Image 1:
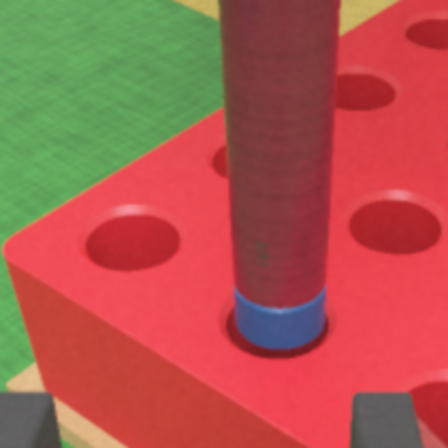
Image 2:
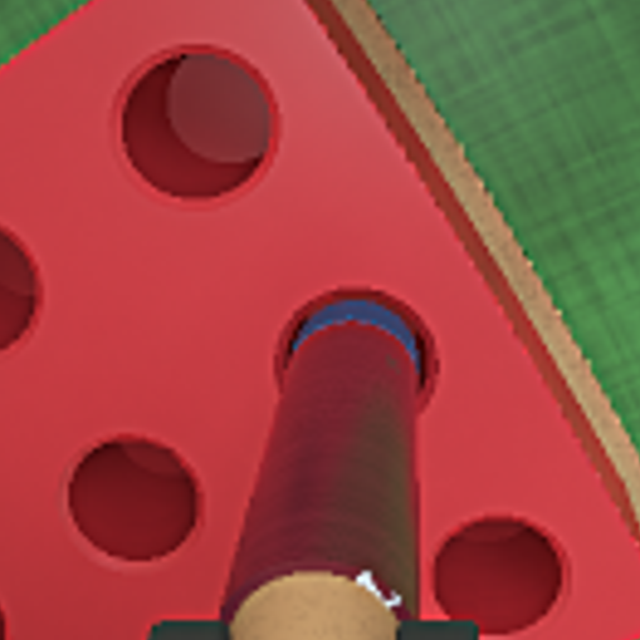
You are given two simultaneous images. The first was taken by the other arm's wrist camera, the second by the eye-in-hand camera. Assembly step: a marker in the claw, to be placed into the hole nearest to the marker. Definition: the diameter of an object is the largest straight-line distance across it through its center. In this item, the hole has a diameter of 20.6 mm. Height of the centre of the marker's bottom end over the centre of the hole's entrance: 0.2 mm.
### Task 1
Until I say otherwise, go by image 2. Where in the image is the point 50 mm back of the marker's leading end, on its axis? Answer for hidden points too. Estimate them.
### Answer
(334, 507)

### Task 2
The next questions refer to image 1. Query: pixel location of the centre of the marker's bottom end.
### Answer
(280, 321)

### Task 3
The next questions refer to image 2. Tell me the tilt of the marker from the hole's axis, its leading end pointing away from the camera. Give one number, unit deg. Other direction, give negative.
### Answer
0

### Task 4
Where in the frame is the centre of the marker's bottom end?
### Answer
(355, 358)

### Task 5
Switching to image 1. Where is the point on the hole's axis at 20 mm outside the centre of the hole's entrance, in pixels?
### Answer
(277, 234)

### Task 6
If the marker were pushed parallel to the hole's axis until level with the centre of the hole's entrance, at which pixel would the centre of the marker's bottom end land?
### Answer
(280, 322)

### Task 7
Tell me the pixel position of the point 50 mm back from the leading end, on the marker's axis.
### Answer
(279, 74)

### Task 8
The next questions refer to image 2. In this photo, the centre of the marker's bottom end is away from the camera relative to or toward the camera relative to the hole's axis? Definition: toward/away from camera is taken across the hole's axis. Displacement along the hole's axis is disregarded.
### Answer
Toward

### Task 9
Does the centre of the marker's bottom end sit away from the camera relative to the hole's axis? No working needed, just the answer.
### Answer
No

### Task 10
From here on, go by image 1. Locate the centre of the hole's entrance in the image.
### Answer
(277, 317)

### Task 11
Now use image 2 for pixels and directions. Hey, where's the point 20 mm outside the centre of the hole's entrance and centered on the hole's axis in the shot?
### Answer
(349, 416)

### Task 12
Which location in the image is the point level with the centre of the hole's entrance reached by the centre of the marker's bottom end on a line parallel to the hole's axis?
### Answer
(355, 357)

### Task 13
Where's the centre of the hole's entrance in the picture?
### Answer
(356, 367)
